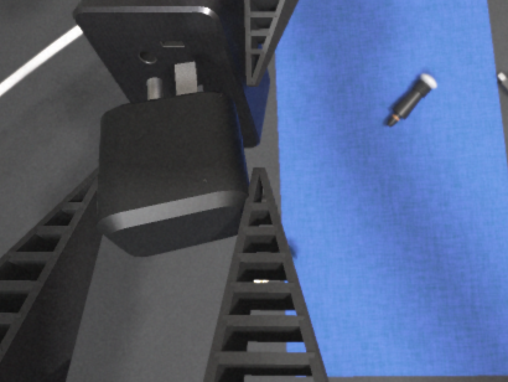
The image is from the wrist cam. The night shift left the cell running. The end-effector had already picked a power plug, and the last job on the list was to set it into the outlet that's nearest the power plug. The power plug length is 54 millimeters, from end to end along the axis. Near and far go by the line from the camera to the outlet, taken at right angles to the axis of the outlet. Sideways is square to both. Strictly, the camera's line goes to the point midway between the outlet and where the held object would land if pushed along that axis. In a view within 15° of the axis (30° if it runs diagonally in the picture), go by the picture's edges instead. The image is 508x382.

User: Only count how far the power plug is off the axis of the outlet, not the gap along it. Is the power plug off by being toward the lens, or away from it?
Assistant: Toward the lens, 3 mm.
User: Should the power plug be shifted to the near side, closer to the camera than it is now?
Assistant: No
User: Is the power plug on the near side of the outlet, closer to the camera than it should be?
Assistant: Yes
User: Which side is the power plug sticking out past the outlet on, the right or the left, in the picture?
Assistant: right
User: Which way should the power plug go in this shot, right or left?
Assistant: It should go left.
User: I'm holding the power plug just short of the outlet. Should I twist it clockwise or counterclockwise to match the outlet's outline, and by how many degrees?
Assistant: Counterclockwise, 6 degrees.
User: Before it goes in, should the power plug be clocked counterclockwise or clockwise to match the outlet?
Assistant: counterclockwise
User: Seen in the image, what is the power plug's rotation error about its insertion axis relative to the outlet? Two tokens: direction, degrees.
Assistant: clockwise 6
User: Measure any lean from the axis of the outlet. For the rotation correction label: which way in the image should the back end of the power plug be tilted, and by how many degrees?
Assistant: Left, 17°
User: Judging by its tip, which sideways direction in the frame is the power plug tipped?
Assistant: Left
